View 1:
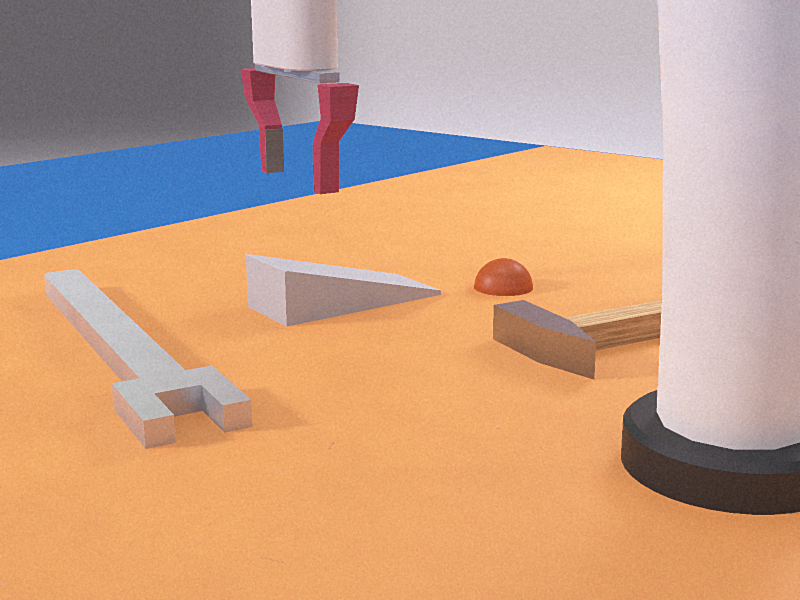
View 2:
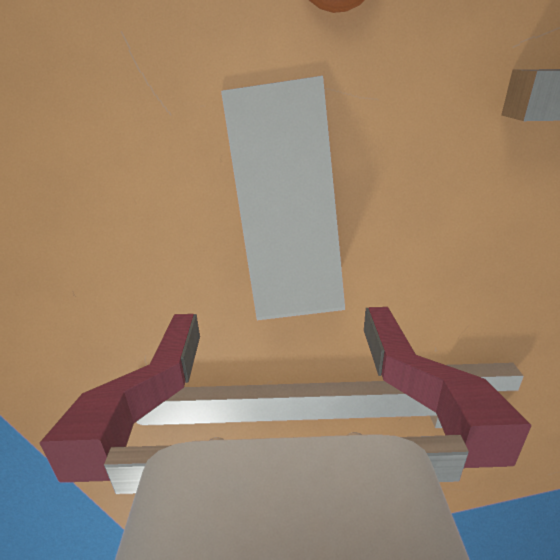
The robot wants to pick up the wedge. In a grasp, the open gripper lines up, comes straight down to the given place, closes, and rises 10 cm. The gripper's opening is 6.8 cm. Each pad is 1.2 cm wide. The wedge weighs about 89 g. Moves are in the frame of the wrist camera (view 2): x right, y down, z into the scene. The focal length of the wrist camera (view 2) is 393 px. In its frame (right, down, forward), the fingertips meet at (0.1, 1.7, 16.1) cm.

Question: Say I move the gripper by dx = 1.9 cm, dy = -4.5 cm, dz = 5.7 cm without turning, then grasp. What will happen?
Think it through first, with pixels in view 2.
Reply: Open fingertips: (253, 231) and (375, 227)
Their height above the table: 0.6 cm
Way in: a finger hits the wedge at (252, 254).
Answer: A finger hits the wedge on the way in.
